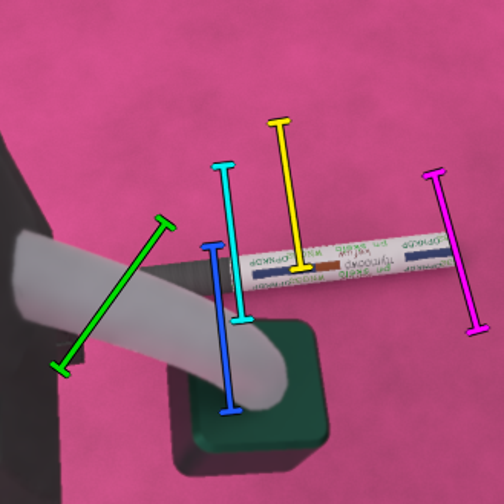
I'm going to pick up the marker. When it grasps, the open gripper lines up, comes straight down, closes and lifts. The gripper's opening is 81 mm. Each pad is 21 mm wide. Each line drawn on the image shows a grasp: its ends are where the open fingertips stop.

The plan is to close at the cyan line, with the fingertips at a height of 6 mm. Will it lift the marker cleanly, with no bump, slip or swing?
Yes
